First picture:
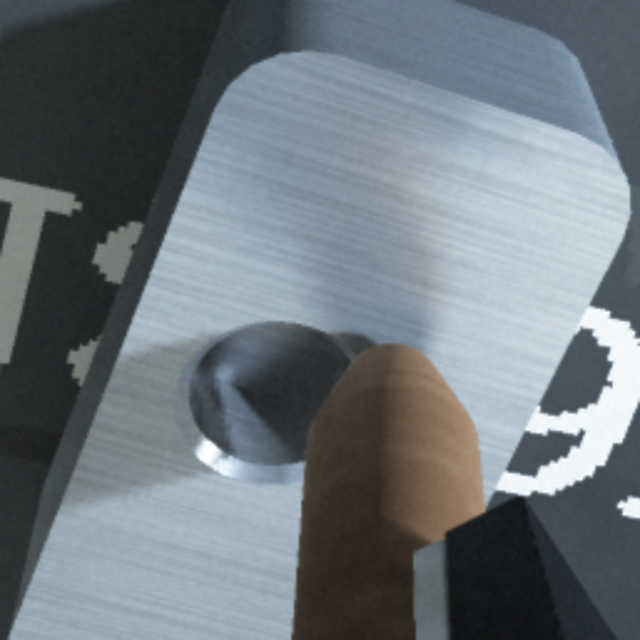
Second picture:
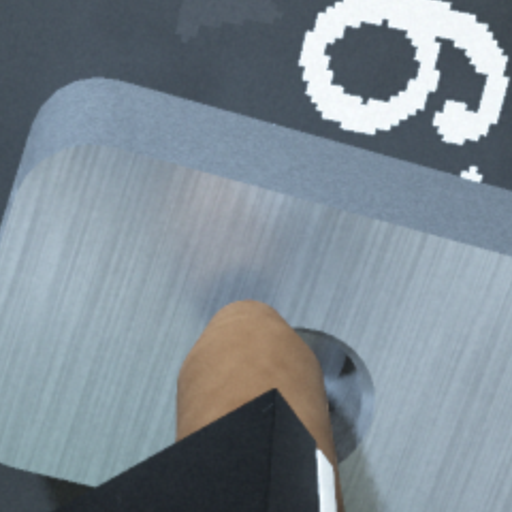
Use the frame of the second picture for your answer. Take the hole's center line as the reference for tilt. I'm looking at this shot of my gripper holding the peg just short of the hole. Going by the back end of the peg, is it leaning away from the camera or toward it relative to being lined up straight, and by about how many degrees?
Away from the camera, 3°

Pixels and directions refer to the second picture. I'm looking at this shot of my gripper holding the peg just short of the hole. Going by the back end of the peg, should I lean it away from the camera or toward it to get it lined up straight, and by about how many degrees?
Toward the camera, 3°

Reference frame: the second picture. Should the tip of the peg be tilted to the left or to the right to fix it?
The tip should be tilted to the left.

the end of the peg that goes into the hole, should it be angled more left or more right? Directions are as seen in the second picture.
left

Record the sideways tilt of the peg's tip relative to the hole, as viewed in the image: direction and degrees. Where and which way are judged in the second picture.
Right, 3°

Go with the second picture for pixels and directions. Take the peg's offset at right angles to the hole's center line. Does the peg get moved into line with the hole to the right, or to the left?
right

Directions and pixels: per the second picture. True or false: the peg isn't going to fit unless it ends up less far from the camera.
False

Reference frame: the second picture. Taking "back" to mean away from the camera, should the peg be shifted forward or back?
back
